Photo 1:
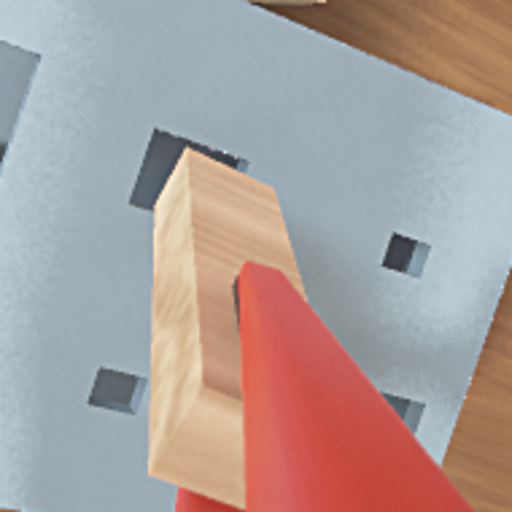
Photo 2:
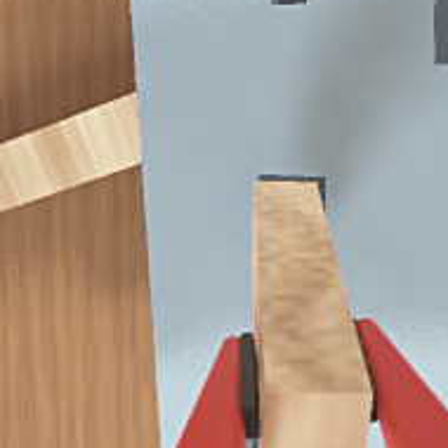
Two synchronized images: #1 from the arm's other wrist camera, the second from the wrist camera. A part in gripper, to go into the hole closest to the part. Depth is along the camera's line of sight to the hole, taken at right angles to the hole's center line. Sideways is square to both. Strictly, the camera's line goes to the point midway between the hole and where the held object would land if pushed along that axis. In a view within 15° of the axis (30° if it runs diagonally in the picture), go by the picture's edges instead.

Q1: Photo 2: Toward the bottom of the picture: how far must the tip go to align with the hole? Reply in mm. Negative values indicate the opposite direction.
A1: 2.5

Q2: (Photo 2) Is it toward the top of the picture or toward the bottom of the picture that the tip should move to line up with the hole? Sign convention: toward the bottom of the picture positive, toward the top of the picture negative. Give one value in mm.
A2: 2.5

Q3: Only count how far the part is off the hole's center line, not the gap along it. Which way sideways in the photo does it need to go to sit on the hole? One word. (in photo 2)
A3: left

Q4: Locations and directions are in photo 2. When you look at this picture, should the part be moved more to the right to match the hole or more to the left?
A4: left

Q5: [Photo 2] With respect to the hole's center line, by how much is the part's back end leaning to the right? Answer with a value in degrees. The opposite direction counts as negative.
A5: 20

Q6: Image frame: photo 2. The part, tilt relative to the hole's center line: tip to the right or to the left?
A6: left

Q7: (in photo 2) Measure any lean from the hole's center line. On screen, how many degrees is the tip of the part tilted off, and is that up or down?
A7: 8°, up

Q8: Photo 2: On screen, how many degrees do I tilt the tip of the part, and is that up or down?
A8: 8°, down

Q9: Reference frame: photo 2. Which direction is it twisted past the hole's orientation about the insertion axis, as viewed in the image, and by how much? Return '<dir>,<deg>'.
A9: clockwise,5

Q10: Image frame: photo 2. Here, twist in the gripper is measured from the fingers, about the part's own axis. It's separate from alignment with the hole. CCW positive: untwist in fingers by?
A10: +9°

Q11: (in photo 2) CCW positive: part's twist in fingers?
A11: -9°

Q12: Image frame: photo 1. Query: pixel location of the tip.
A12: (214, 197)

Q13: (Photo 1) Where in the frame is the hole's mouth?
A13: (189, 182)

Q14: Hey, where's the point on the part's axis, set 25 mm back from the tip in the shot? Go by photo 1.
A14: (222, 256)

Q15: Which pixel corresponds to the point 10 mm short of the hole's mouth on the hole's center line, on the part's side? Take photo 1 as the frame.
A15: (204, 188)

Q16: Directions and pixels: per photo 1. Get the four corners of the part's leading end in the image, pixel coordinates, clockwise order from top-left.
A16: (186, 147), (273, 188), (240, 244), (154, 205)

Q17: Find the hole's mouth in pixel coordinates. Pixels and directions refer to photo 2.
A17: (291, 220)

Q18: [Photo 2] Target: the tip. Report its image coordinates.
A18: (283, 221)

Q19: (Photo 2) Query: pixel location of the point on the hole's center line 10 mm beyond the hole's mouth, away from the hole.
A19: (279, 232)

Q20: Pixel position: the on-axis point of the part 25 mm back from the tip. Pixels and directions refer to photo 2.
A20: (290, 273)

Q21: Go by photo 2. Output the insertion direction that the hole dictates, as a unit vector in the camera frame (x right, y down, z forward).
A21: [0.29, -0.26, 0.92]

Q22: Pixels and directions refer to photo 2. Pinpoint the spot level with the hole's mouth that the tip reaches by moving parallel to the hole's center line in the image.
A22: (295, 210)

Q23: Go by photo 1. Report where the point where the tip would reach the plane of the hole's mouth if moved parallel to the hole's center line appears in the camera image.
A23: (199, 190)

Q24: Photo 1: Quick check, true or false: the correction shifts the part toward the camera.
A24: True

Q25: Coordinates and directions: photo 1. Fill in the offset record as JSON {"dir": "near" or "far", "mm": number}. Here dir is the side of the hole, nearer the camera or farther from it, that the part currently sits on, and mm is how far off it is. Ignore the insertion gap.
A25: {"dir": "far", "mm": 2.5}

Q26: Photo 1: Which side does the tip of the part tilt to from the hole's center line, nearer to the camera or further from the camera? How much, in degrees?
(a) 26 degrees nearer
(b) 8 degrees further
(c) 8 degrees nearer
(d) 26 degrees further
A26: b

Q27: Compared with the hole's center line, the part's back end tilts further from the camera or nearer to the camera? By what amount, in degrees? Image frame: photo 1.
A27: 8 degrees nearer
